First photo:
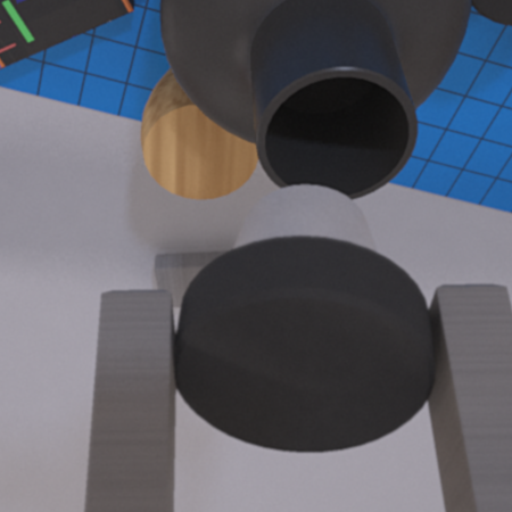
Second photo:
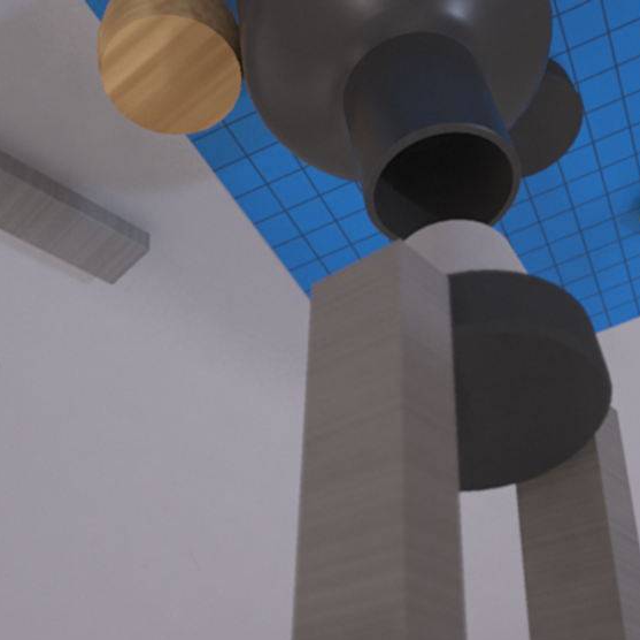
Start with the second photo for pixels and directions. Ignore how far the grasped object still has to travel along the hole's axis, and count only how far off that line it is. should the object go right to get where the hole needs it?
yes
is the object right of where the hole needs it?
no
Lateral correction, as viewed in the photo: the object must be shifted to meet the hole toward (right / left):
Right
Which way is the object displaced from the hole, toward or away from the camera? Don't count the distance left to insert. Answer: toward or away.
toward
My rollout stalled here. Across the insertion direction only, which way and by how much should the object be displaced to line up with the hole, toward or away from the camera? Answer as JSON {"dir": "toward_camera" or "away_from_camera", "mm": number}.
{"dir": "away_from_camera", "mm": 8.1}
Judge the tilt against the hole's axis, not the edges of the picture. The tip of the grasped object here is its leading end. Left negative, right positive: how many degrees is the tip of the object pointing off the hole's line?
4°
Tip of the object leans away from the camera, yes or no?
Yes
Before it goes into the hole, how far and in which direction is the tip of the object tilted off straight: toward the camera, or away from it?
4° away from the camera
